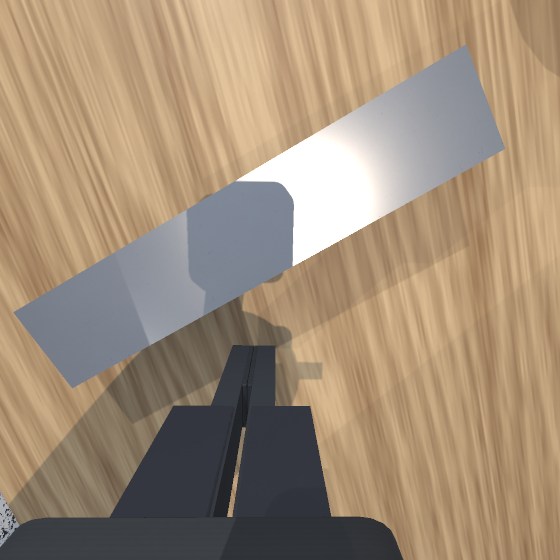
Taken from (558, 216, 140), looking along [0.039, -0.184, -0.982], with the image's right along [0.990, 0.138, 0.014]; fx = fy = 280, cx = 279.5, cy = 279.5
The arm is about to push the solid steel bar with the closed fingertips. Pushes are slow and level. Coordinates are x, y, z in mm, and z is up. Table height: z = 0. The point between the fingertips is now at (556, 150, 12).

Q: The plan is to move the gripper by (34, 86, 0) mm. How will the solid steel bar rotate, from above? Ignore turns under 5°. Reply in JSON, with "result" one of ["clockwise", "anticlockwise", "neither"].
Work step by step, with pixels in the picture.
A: The push goes from (254, 362) to (353, 191).
In the picture, it goes mostly up.
The center of mass is at (252, 233).
The push's line passes right of the center of mass.
Pushing up, right of the center of mass, turns it counterclockwise.
Answer: {"result": "anticlockwise"}

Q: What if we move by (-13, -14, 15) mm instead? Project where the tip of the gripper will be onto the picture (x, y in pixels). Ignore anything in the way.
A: (219, 404)

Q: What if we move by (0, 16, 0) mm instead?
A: (258, 331)

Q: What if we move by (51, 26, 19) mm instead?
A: (381, 340)

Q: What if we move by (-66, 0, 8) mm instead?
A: (107, 352)

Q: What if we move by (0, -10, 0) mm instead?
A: (251, 379)
